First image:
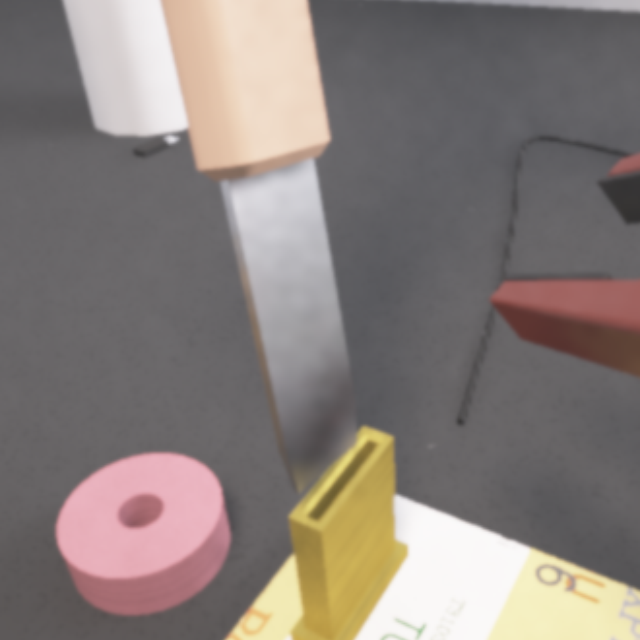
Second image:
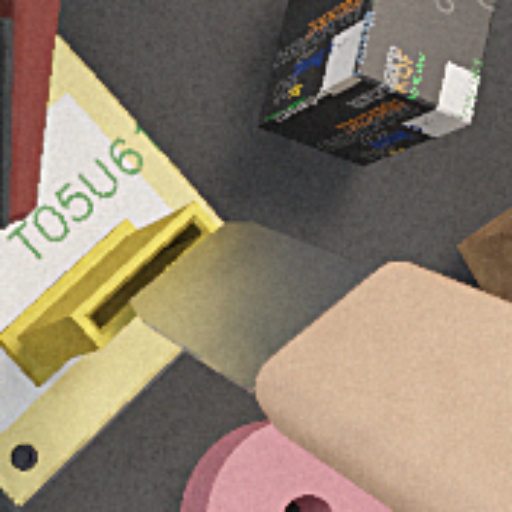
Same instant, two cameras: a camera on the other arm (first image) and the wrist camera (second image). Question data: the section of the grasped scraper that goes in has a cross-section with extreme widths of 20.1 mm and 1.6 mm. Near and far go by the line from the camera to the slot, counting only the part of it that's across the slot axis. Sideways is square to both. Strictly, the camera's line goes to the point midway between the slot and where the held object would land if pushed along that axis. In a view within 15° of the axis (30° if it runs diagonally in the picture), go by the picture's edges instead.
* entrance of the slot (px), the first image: (343, 474)
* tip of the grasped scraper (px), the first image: (327, 467)
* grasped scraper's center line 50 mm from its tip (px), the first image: (269, 169)
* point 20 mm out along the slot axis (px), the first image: (337, 386)
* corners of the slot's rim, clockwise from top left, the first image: (367, 436), (378, 440), (317, 518), (305, 513)
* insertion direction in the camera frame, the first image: [0.05, 0.80, 0.59]
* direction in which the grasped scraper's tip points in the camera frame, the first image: [0.16, 0.93, 0.33]
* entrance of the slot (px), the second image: (149, 273)
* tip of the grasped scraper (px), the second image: (178, 263)
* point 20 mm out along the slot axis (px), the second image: (199, 252)
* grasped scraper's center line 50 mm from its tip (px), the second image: (340, 345)
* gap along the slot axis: 3.9 mm
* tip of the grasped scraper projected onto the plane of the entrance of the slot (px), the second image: (169, 267)
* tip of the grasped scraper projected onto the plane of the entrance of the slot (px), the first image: (329, 483)
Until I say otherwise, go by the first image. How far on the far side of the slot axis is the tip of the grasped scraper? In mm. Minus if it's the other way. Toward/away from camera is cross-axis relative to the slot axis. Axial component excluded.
-1.7
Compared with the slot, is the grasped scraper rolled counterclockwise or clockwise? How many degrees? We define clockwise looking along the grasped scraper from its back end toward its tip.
clockwise, 0.8°
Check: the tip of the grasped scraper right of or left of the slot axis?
left
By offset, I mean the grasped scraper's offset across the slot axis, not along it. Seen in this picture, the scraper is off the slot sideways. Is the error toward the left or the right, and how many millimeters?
Toward the left, 2.7 mm
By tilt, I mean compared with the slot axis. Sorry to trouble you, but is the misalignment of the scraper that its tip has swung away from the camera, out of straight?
No
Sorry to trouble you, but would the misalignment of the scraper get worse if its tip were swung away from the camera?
No
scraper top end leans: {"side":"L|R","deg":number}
{"side":"L","deg":5.4}
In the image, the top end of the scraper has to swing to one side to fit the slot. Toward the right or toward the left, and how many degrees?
Toward the right, 5.4°
